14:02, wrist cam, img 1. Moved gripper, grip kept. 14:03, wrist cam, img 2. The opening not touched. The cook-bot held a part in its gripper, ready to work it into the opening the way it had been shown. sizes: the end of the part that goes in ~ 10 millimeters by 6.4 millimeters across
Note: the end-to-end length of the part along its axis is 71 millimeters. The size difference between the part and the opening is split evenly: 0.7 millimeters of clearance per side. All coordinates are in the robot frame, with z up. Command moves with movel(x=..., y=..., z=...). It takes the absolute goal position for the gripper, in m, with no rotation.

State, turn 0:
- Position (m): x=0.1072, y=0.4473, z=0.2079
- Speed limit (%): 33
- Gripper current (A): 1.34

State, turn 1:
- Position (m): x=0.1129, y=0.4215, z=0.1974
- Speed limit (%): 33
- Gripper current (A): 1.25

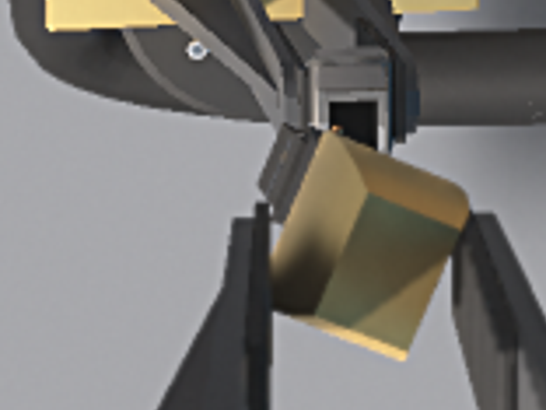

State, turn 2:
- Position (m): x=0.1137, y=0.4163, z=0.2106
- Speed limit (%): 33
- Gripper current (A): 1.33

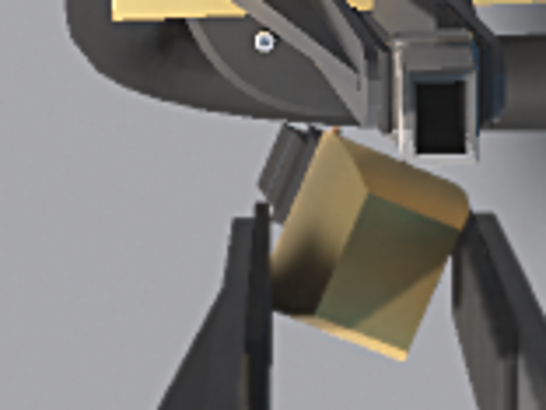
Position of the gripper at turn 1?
x=0.1129, y=0.4215, z=0.1974

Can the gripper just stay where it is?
movel(x=0.1137, y=0.4163, z=0.2106)
